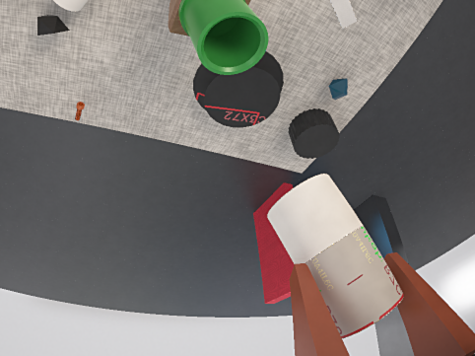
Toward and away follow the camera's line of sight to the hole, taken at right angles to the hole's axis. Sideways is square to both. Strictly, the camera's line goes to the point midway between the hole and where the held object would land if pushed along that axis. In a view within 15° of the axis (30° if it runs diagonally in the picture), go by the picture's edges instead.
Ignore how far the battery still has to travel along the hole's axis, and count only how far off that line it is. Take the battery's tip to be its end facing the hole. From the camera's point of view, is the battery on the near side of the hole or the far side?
The far side.

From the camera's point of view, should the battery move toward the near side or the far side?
Toward the near side.

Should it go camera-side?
Yes.

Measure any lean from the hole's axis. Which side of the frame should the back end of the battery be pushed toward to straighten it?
Left

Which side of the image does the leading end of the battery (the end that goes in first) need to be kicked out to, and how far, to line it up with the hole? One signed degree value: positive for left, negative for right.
-10°

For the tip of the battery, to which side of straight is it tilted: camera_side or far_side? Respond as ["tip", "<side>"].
["tip", "camera_side"]

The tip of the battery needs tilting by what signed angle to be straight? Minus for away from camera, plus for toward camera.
-7°

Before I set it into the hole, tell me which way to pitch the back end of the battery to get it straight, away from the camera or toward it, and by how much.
Toward the camera by 7°
